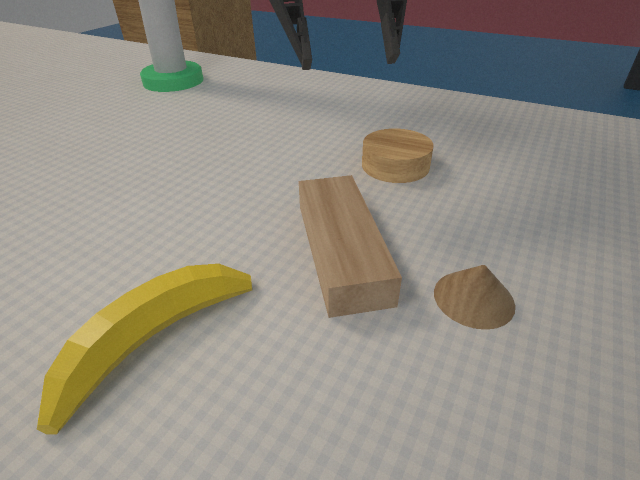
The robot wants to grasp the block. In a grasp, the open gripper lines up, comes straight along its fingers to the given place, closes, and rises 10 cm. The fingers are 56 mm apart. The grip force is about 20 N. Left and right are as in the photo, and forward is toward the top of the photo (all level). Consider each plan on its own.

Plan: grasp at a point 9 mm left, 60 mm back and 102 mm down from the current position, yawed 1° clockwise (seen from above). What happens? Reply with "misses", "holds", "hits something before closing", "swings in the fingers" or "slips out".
holds

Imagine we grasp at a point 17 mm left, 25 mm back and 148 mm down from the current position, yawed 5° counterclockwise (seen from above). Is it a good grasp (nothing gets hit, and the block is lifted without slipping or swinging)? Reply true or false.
false

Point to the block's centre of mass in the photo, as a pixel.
[341, 236]

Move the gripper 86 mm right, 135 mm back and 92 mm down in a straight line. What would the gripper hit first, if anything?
Nothing

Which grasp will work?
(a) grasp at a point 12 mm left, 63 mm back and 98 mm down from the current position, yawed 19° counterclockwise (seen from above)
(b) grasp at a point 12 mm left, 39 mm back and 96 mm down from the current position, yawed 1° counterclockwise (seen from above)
(b)

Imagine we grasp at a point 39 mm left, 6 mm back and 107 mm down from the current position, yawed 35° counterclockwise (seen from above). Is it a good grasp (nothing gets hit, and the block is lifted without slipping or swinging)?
No.

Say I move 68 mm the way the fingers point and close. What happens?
The fingers miss it, and close on air.

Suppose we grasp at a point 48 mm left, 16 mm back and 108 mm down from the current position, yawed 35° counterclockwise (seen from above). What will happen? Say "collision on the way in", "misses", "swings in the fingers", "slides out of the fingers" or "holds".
slides out of the fingers

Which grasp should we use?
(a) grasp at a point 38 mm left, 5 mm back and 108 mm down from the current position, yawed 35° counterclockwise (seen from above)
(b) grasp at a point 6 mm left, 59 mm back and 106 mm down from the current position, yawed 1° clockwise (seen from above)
(b)

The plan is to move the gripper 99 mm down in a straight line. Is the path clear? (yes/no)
no

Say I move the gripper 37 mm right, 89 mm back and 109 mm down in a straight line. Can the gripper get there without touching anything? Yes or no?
No

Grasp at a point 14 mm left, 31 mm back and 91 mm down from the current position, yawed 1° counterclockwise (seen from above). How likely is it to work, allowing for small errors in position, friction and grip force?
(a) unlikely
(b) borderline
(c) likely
c

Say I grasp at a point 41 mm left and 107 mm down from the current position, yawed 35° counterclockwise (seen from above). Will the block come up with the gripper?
No

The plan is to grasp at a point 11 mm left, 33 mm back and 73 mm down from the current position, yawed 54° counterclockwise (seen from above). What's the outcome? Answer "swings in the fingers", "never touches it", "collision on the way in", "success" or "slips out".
never touches it
